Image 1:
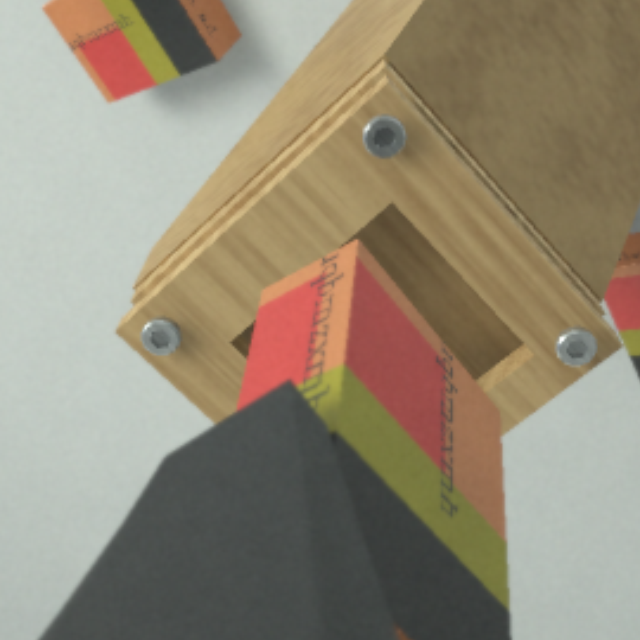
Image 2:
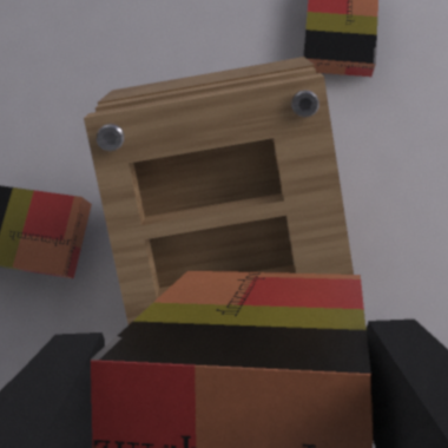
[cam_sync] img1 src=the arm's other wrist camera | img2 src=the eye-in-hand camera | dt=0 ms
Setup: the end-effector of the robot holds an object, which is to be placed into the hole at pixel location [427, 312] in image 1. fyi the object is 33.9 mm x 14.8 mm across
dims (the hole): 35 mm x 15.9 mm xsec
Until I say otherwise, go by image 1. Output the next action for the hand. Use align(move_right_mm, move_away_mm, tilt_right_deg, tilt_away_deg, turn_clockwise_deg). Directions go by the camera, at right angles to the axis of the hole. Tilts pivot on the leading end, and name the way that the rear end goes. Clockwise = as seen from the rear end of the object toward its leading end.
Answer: align(6.6, 8.2, 6, -15, -8)
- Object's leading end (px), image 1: [385, 352]
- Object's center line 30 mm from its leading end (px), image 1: [372, 530]
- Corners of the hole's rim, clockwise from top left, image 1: [316, 267], [392, 202], [534, 355], [459, 412]
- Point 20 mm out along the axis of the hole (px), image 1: [436, 366]
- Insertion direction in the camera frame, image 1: [0.04, -0.42, 0.90]
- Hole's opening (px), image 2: [221, 257]
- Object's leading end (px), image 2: [273, 311]
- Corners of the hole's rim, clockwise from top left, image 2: [144, 239], [286, 215], [296, 275], [156, 299]
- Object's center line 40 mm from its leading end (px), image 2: [237, 400]
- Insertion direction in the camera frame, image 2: [-0.02, -0.16, 0.99]
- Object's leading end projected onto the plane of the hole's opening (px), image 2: [262, 247]
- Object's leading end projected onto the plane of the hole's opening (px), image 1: [379, 269]
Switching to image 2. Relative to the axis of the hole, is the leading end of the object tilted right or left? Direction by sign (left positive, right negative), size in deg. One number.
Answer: -10
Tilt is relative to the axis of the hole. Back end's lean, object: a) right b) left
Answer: b
